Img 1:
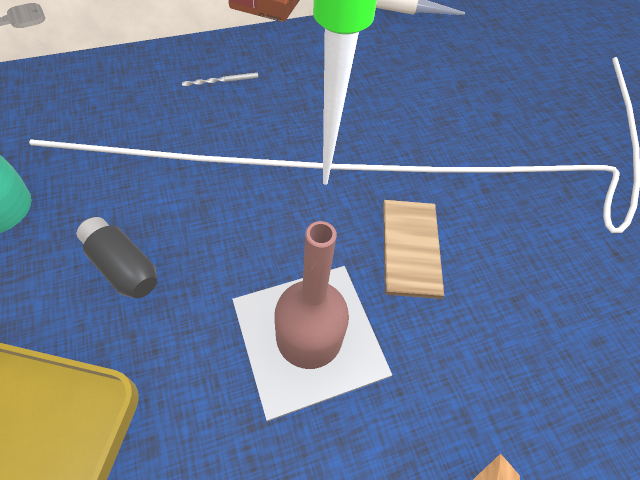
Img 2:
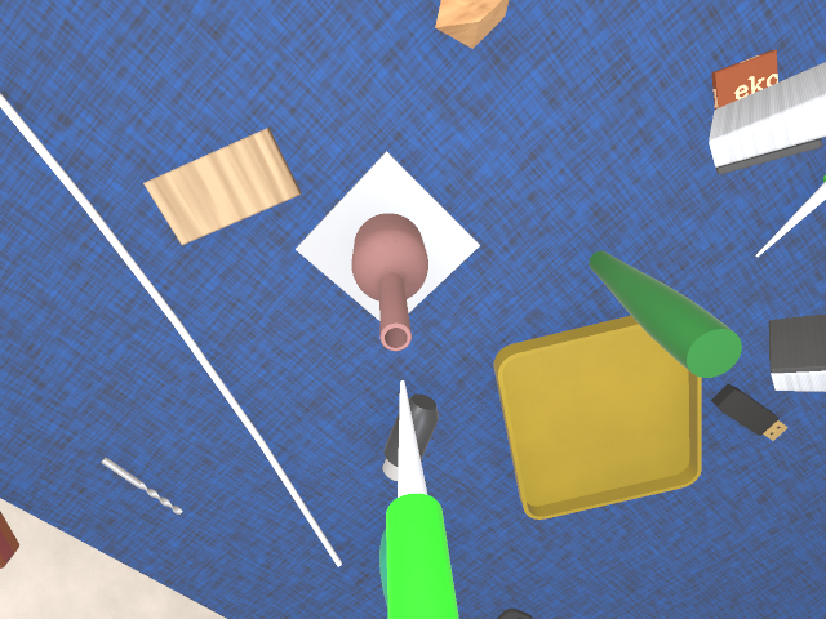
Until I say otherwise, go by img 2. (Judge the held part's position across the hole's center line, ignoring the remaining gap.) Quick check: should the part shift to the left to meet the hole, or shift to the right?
It should shift to the left.
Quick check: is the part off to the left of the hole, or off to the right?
It's off to the right.
